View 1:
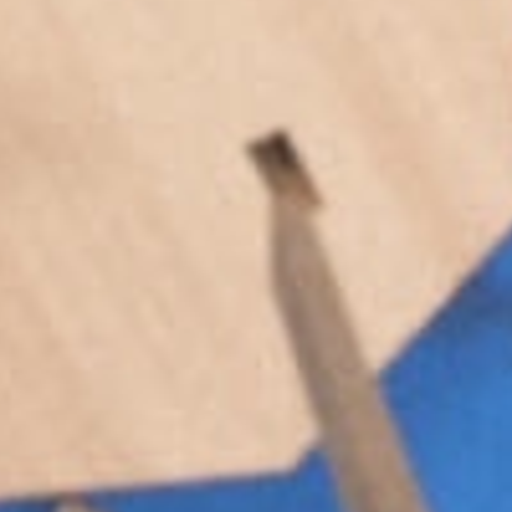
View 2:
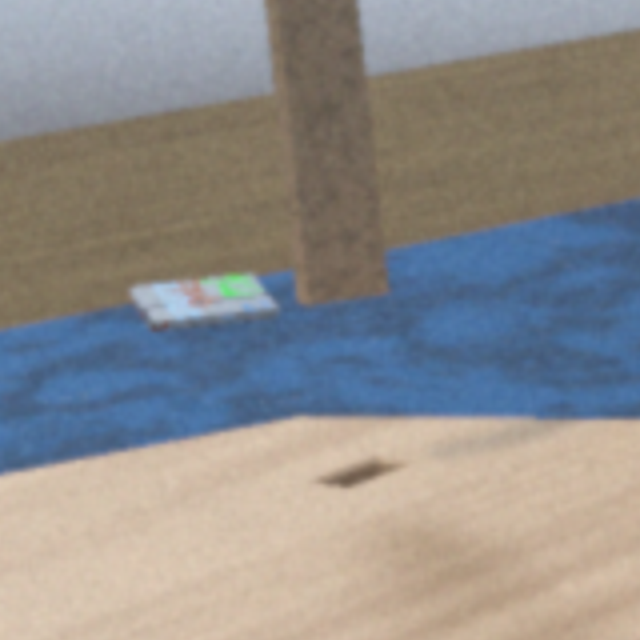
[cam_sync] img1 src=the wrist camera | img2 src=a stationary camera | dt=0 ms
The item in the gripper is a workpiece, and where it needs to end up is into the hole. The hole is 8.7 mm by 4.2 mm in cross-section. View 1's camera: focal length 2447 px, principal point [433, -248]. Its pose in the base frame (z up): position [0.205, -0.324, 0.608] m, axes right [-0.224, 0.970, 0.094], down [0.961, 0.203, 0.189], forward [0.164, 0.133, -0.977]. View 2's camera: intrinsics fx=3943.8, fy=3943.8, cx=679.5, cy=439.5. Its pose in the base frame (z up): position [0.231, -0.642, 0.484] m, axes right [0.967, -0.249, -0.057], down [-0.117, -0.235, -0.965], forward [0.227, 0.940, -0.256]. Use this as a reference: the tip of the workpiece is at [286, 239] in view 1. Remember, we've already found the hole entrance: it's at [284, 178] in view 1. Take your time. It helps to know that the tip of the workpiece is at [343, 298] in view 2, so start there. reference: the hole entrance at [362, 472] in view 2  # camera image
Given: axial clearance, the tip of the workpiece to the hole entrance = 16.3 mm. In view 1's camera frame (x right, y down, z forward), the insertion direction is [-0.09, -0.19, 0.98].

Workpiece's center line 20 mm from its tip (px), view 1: [321, 338]
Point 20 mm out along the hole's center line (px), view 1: [292, 262]
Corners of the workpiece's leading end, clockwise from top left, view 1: [268, 199], [304, 196], [304, 279], [268, 282]
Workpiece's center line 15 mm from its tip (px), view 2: [325, 131]
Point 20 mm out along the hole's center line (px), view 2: [345, 256]
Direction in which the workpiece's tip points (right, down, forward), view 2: [0.09, 0.98, 0.16]
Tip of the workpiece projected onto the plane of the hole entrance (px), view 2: [357, 473]
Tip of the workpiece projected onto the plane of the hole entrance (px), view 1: [280, 172]
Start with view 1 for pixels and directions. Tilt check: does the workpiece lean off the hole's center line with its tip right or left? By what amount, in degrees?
6° left
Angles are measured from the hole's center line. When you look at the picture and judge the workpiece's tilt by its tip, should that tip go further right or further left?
The tip should go further right.
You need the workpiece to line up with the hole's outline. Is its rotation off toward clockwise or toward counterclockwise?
It's off toward clockwise.
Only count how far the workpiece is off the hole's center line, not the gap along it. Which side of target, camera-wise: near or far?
Near.
